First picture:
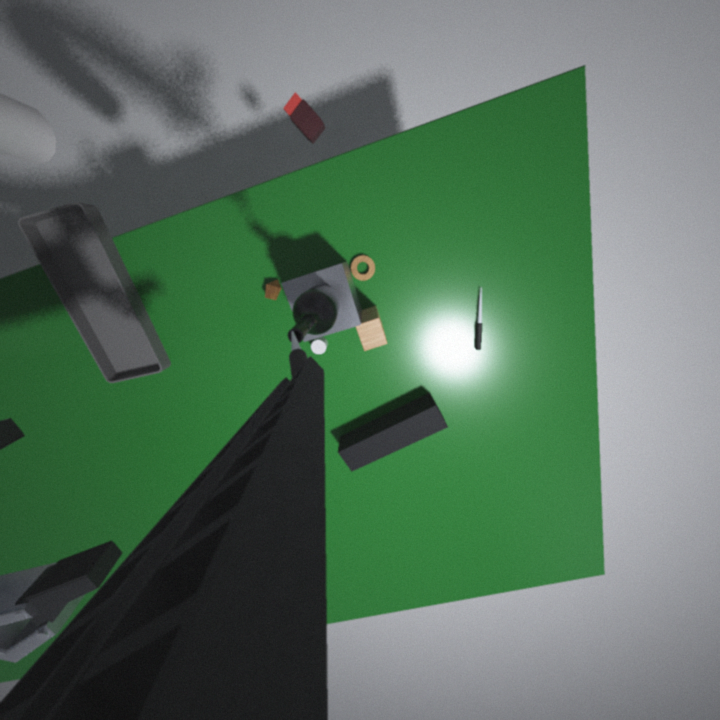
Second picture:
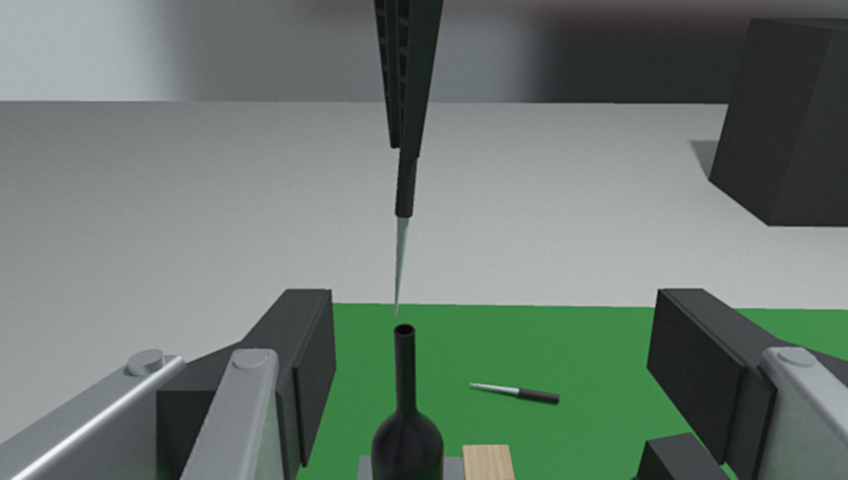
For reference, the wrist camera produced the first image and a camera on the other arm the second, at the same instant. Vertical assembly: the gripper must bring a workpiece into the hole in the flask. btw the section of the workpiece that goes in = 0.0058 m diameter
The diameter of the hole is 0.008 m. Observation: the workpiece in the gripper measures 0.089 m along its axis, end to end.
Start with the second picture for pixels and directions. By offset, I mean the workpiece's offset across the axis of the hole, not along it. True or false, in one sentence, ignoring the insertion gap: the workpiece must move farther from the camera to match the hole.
False, it must not move farther from the camera.
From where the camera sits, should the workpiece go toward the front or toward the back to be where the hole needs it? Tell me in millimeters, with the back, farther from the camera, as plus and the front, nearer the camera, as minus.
-1.6 mm
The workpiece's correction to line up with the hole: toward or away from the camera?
Toward
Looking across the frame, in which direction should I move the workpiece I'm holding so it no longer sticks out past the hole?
To the right.
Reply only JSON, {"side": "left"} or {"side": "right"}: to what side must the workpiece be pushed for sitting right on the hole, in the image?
{"side": "right"}
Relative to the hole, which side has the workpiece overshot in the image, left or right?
Left
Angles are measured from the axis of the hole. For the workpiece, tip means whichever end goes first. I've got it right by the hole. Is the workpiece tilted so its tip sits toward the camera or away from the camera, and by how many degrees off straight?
Tip toward the camera, 15°
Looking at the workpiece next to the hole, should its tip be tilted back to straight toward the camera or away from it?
Its tip should be tilted back away from the camera.
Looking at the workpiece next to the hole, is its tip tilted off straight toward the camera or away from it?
Its tip is tilted off toward the camera.
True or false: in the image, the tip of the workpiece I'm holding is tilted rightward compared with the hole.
False
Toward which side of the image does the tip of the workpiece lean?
Left
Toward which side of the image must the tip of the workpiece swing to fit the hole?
Right
